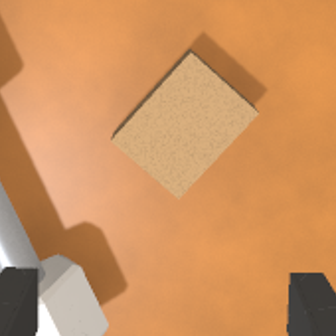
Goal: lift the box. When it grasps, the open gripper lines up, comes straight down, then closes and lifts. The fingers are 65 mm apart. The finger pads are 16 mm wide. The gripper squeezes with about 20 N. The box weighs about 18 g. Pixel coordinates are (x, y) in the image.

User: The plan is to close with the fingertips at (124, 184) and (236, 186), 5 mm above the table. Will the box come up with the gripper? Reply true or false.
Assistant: false
